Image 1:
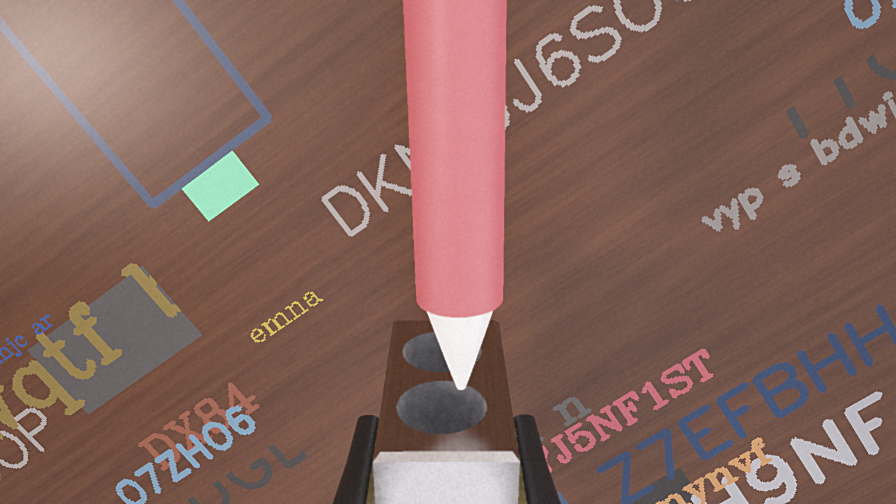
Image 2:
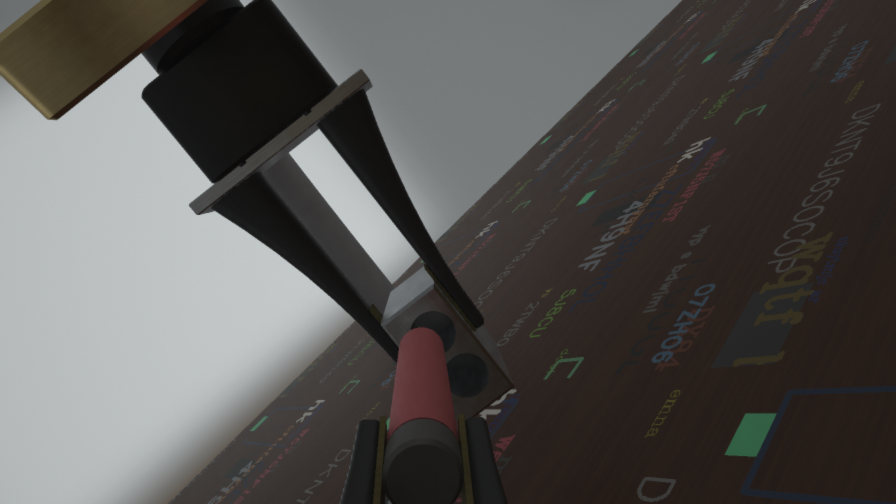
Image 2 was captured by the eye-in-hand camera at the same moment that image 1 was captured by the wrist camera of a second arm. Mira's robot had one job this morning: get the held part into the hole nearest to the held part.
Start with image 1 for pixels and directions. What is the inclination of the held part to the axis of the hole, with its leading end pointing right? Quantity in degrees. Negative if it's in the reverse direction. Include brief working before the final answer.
Leading end at (461, 387)
50 mm back along its center line: (457, 155)
If it were straight, that would be at (462, 154)
The difference has a component of 5.5 px left
At about 5.52 px/mm, that's 5.5 / 5.52 = 1.0 mm
Its rear end leans asin(1.0 / 50) = 1° that way, so its leading end points right
=> 1
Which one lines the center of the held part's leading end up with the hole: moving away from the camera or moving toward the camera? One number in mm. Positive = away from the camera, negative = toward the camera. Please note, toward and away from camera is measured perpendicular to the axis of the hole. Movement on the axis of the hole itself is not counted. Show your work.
Image 1: leading end at (461, 387), hole at (441, 405)
Image 2: leading end at (421, 338), hole at (433, 333)
Let g be the gap along the axis, d the offset away from image 1's camera, and s the offset to the right in image 1
s ≈ 4.2 mm
In image 1 it looks 3.8 mm out along the axis: 0.82 g + 0.58 d - 0.01 s = 3.8
In image 2 it looks 1.6 mm out along the axis: 0.22 g + 0.8 d + 0.55 s = 1.6
Solving: g = 6.6 mm, d = -2.7 mm
=> 2.7
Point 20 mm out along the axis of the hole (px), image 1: (441, 324)
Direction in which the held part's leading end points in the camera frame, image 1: [0.02, 0.92, 0.40]
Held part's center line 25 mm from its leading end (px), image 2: (421, 351)
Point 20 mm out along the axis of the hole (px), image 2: (433, 344)
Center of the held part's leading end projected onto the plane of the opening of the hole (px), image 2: (421, 334)
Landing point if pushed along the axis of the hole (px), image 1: (461, 413)
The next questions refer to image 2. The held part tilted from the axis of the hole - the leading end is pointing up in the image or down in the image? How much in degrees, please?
Down, 1°
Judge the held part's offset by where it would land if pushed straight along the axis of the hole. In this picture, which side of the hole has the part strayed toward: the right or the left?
It has strayed toward the left.
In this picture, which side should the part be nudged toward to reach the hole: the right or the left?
It should be nudged toward the right.
